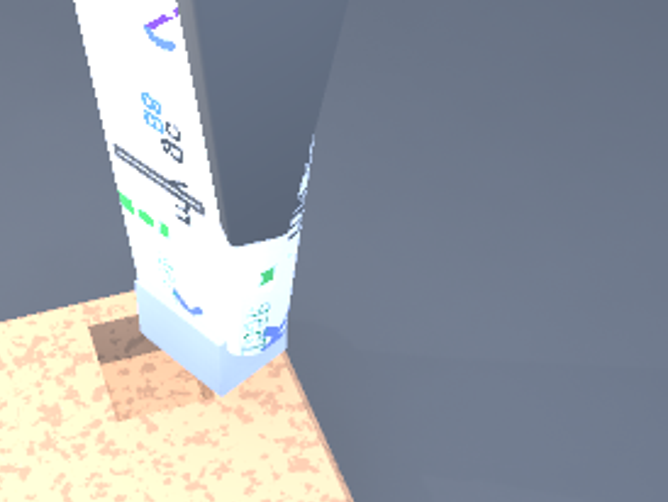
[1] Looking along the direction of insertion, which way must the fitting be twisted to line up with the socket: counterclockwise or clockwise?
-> clockwise

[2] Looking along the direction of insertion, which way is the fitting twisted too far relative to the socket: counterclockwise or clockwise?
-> counterclockwise

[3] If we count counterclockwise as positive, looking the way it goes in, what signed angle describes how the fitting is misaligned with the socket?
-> 27°

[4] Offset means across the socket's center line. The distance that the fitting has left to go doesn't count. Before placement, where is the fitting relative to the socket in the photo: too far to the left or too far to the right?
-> It's too far to the right.

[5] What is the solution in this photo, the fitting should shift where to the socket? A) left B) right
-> A

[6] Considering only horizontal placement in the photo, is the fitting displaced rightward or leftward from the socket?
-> It's displaced rightward.

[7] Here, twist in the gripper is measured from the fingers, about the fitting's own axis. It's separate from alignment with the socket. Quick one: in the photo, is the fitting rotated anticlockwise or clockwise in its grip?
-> It's rotated anticlockwise in its grip.

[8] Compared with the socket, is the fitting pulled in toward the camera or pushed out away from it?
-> Pushed out

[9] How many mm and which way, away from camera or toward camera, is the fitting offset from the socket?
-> 3.2 mm away from the camera.

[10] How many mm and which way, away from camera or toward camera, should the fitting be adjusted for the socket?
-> 3.2 mm toward the camera.
